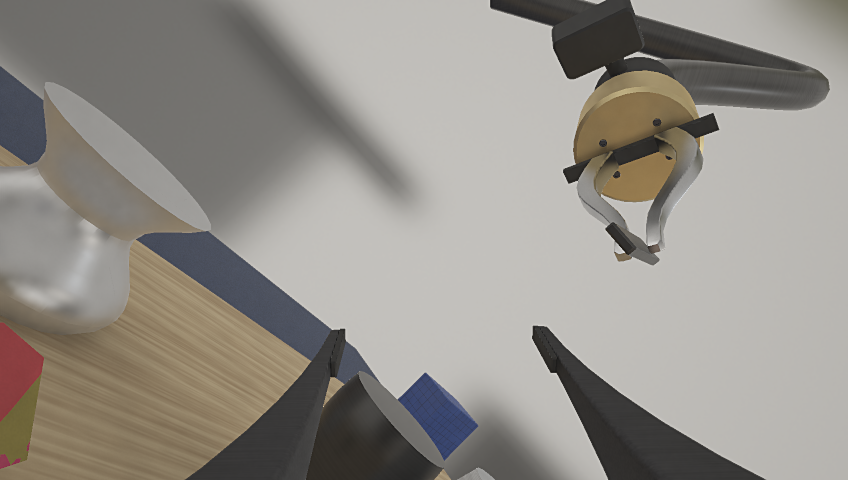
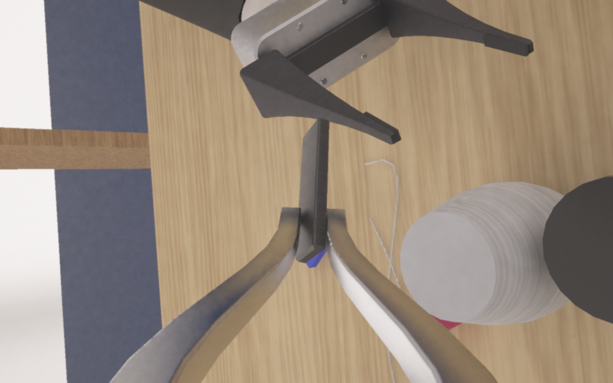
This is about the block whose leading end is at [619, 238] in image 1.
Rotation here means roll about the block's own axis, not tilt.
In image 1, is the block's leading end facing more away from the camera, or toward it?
toward
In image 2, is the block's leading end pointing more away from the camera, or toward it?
away
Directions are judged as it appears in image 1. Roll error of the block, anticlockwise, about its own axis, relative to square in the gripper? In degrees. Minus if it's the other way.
24
